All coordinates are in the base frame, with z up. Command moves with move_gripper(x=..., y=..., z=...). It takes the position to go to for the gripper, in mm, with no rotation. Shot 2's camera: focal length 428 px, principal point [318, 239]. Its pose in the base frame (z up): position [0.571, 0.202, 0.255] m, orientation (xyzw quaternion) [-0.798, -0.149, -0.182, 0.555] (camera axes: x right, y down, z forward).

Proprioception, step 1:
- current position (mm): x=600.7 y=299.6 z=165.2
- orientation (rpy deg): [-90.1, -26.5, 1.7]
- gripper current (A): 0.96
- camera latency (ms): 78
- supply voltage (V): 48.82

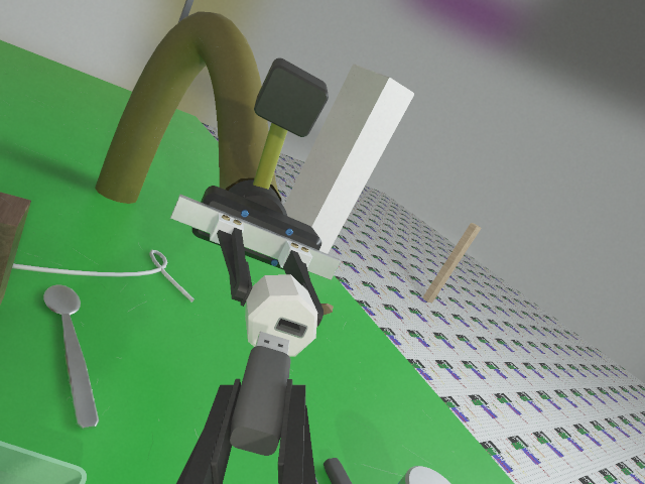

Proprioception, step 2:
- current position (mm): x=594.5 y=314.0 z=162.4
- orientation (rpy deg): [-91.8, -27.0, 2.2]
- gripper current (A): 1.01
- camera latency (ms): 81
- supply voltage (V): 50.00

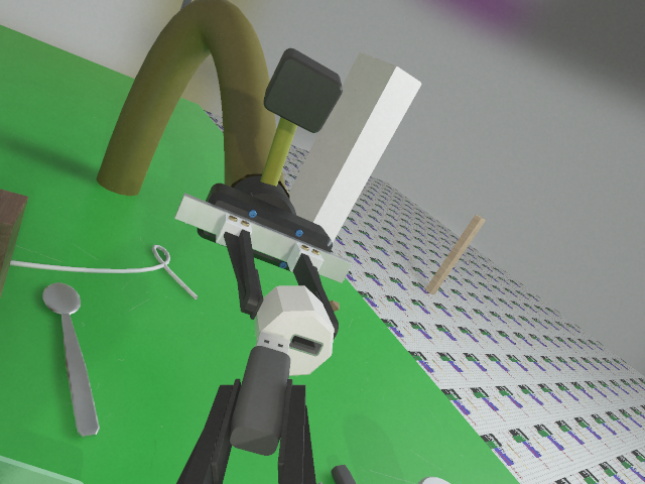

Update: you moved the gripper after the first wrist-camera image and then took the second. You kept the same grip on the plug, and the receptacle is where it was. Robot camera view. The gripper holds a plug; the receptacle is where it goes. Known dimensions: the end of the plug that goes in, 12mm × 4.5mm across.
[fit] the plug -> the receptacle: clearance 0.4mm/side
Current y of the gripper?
314.0
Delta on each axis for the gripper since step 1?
x=-6.2 y=14.4 z=-2.8
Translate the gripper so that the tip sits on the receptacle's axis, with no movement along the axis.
move_gripper(x=608.8, y=317.2, z=162.5)
